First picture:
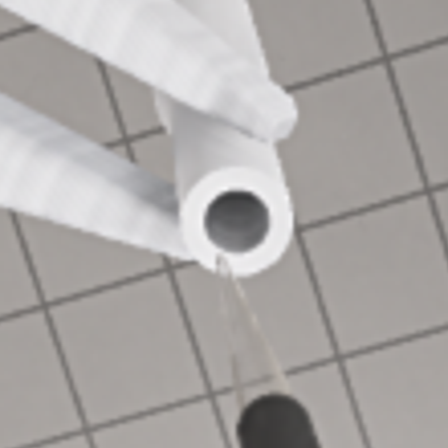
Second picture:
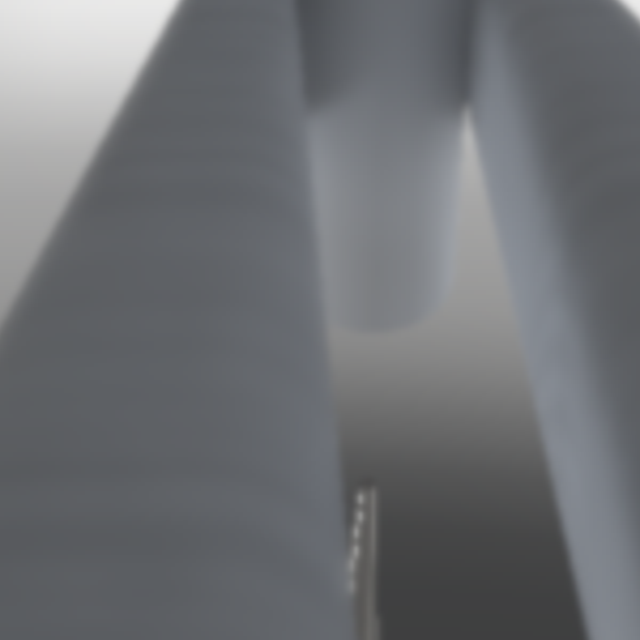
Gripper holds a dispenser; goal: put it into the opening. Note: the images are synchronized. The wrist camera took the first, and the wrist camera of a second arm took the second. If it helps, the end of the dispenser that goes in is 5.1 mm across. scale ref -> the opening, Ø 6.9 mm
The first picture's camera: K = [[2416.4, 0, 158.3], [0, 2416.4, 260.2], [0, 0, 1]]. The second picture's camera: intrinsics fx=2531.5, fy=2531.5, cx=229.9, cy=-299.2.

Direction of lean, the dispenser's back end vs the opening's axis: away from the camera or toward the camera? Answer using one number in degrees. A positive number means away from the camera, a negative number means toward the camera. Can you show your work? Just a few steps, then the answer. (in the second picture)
Tip at (368, 483)
10 mm back along its center line: (362, 563)
If it were straight, that would be at (364, 571)
The difference has a component of 7.4 px away from the camera
At about 11.59 px/mm, that's 7.4 / 11.59 = 0.6 mm
Its back end leans asin(0.6 / 10) = 3° that way, so its tip points toward the camera
Answer: 3
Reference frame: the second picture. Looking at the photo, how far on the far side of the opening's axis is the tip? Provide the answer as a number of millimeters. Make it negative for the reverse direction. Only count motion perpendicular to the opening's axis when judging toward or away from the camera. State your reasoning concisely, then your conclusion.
The second picture: tip at (368, 483), opening at (369, 267)
The first picture: tip at (220, 258), opening at (237, 221)
Let g be the gap along the axis, d the offset away from the second picture's camera, and s the offset to the right in the second picture
s ≈ 0.5 mm
In the second picture it looks 15.0 mm out along the axis: 0.68 g - 0.74 d = 15.0
In the first picture it looks -2.2 mm across the axis (right is positive): 0.86 d + 0.51 s = -2.2
Solving: g = 19.0 mm, d = -2.9 mm
Answer: -2.9
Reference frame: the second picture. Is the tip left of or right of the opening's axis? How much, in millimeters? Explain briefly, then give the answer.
Tip at (368, 483), opening at (369, 267)
Gap along the axis ≈ 19.0 mm
Pushed straight in, it lands at (375, 300)
Its miss has a component of 7.7 px right
Scale that way ≈ 14.91 px/mm
Offset = 7.7 / 14.91 = 0.5 mm
Answer: right, 0.5 mm
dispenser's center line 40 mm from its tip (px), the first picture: (268, 412)
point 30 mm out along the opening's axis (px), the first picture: (253, 306)
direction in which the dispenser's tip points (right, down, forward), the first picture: [-0.07, -0.30, 0.95]
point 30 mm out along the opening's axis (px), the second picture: (358, 546)
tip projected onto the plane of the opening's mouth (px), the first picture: (212, 207)
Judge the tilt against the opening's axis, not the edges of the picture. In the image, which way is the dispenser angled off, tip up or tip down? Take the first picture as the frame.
Tip up
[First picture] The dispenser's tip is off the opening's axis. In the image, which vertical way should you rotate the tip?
Down
